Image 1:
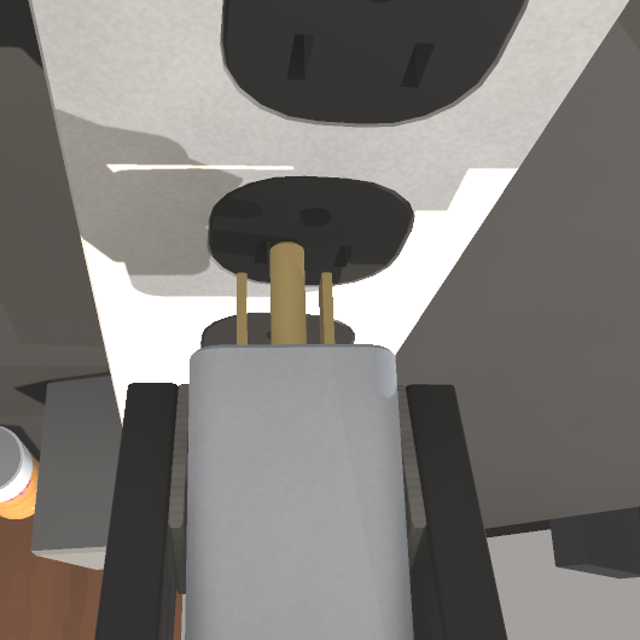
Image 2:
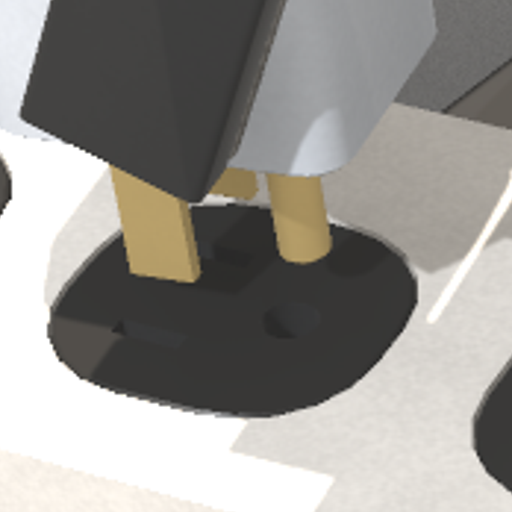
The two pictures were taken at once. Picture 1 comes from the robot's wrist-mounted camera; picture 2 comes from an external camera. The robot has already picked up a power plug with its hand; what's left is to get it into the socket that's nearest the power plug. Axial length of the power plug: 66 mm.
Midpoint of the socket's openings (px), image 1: (307, 238)
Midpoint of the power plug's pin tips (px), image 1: (284, 265)
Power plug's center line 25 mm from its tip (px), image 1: (288, 431)
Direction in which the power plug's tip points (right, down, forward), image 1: [-0.01, -0.95, 0.31]
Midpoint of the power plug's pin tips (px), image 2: (247, 242)
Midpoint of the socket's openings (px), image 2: (233, 305)
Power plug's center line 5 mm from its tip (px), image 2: (238, 197)
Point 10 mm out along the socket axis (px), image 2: (222, 217)
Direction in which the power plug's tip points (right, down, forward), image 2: [0.11, 0.82, 0.55]
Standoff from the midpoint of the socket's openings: 4.7 mm
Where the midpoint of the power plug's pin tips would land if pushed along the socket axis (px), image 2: (252, 283)
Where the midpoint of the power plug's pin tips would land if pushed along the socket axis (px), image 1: (284, 236)

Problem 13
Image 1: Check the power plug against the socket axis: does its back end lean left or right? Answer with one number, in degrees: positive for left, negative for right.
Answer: -1

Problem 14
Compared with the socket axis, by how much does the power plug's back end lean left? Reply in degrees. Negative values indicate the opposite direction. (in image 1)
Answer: -1

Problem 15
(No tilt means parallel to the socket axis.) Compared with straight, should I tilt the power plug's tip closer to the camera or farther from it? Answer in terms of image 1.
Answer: Farther from the camera.

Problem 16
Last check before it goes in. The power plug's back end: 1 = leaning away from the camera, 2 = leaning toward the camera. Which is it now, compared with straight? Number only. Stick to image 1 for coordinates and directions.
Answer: 1

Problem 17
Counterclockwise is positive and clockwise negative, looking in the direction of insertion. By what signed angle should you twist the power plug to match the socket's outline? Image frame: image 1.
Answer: -4°

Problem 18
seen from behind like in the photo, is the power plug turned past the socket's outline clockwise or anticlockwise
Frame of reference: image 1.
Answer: anticlockwise
